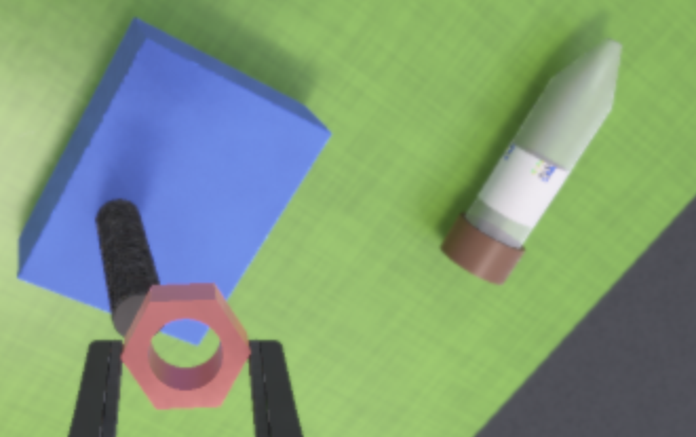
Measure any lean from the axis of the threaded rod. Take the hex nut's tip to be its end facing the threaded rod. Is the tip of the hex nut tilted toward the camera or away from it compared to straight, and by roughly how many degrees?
Away from the camera, 16°
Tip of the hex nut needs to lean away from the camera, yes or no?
No
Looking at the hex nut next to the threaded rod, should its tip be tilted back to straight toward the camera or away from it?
Its tip should be tilted back toward the camera.
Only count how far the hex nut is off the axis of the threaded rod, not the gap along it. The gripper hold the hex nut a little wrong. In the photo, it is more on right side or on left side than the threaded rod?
Right side
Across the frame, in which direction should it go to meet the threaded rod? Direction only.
left
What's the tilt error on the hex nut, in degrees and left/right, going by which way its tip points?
7° right
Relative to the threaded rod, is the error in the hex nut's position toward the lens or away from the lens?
Toward the lens
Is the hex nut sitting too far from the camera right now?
No
